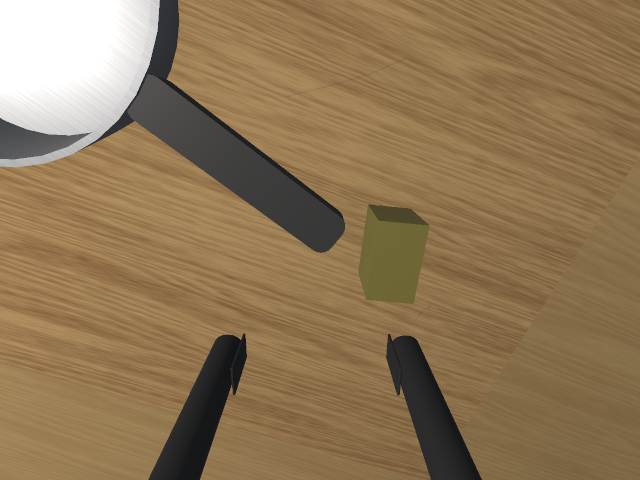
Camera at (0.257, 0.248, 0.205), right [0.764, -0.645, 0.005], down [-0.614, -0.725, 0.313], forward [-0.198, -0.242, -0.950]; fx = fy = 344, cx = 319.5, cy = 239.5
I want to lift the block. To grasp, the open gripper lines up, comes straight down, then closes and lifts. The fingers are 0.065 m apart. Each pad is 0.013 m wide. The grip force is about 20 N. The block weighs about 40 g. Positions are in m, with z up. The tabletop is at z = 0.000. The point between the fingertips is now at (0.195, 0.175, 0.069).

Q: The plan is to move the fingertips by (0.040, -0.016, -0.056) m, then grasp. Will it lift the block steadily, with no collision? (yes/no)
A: yes
